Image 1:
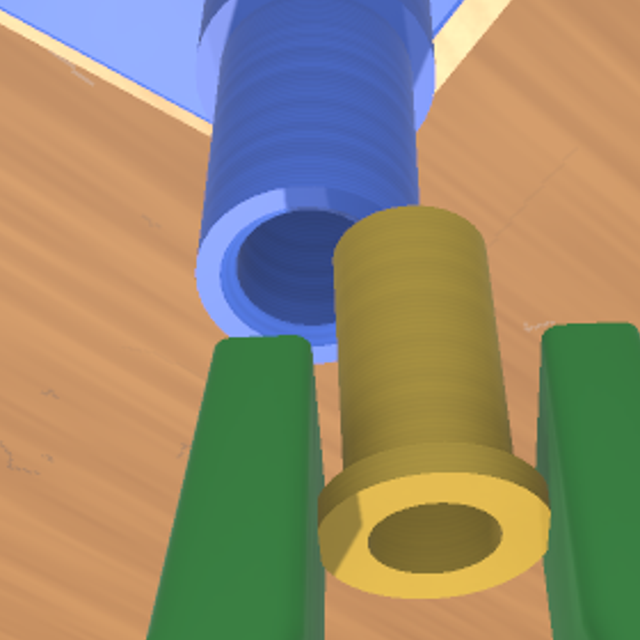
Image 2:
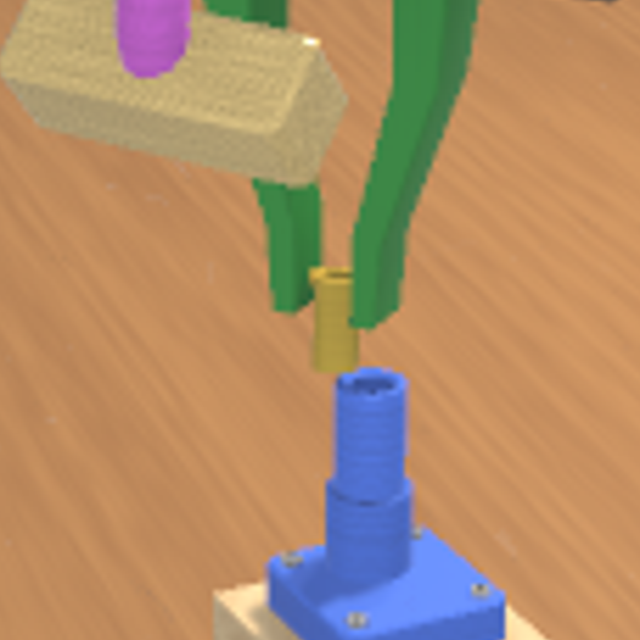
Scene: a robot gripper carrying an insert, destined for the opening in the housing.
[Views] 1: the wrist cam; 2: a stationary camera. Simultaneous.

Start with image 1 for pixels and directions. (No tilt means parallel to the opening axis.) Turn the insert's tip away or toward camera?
away

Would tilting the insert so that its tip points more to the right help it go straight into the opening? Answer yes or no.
yes

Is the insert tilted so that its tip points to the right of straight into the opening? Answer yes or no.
no

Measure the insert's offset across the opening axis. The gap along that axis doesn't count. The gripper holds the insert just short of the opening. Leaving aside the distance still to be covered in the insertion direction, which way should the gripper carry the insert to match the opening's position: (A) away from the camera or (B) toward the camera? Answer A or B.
A

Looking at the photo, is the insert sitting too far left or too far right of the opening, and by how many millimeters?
Too far right, 6.9 mm

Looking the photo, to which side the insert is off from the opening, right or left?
Right

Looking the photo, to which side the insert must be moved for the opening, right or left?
Left
